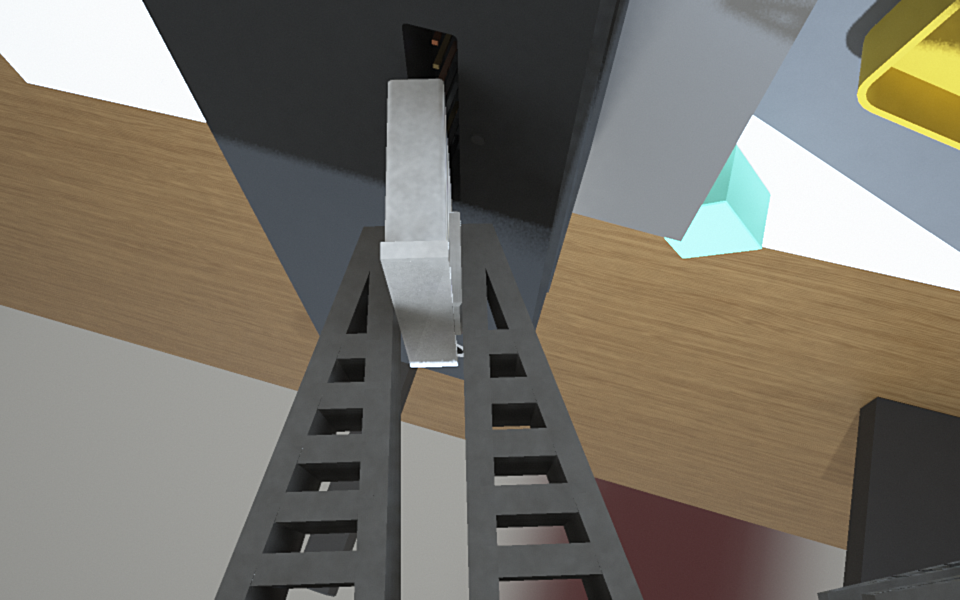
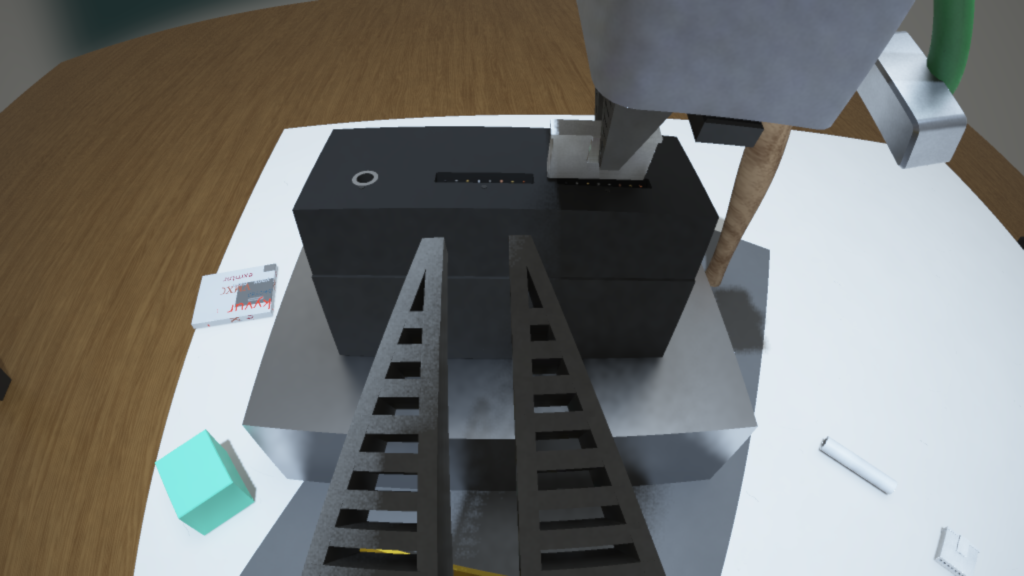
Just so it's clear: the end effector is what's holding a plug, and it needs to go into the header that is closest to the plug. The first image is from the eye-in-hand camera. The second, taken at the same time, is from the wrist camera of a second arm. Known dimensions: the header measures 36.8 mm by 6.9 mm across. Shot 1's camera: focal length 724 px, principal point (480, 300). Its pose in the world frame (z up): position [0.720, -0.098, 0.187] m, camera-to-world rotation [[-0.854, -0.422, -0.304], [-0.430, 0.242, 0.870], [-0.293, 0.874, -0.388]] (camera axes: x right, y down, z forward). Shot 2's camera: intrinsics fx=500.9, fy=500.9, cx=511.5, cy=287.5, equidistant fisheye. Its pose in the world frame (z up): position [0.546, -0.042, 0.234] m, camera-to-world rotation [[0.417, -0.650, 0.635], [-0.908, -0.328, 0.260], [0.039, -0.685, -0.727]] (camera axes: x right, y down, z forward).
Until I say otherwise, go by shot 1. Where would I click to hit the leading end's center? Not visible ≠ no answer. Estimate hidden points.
(425, 163)
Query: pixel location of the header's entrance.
(435, 126)
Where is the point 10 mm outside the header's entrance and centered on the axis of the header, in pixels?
(412, 184)
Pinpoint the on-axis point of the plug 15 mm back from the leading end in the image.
(425, 257)
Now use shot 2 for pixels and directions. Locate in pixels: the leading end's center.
(595, 172)
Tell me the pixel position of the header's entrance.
(604, 181)
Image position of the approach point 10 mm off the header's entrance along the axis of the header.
(608, 159)
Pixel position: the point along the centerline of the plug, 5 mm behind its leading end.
(597, 163)
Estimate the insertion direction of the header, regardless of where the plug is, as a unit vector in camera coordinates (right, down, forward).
[-0.04, 0.69, 0.73]
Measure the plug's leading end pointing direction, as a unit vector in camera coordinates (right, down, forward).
[-0.03, 0.41, 0.91]
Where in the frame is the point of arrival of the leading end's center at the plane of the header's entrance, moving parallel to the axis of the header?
(594, 179)
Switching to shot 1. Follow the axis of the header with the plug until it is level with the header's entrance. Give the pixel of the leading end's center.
(433, 143)
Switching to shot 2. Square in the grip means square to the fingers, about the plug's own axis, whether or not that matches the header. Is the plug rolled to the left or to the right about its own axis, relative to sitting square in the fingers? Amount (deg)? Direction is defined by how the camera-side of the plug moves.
0 degrees
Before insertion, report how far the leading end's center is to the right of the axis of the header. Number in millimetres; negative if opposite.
-4.0
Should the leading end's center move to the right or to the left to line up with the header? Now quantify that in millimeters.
4.0 mm right
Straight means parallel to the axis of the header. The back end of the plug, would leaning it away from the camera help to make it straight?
Yes
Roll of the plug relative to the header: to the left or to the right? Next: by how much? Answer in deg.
0 degrees
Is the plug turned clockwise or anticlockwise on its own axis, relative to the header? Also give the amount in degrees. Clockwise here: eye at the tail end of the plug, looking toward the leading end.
0 degrees
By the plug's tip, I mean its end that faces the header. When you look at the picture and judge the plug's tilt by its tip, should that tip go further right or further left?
The tip should go further right.
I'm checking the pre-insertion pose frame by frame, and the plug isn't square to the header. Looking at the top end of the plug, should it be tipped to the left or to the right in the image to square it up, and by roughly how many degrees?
To the left, about 4°
